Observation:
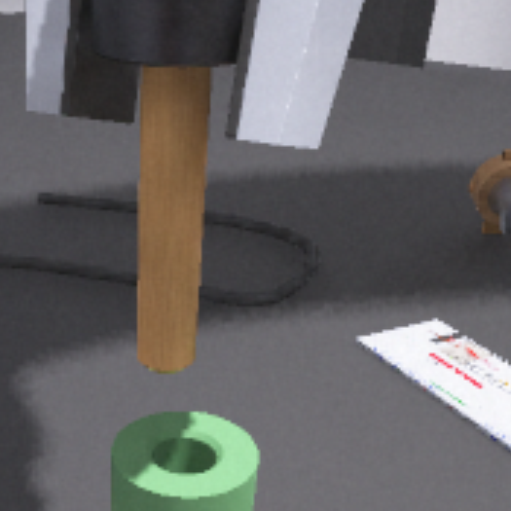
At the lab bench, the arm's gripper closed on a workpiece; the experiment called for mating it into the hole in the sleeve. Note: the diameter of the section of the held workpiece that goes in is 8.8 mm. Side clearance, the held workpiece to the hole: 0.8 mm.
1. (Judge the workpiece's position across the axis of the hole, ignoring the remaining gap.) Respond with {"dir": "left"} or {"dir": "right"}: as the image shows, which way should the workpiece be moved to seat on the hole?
{"dir": "right"}
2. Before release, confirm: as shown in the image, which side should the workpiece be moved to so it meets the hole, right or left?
Right
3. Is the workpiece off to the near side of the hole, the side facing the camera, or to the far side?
far
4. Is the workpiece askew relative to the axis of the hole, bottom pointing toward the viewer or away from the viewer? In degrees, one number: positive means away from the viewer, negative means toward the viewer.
0
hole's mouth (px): (184, 451)
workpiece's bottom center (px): (165, 364)
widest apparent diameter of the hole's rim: 65 px
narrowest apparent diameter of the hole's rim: 38 px
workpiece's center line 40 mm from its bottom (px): (176, 86)
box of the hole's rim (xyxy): [151, 432, 217, 470]
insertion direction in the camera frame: [0.00, 0.83, 0.55]
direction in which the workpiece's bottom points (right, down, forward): [0.00, 0.83, 0.55]
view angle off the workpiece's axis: 60 degrees
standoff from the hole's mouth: 14 mm
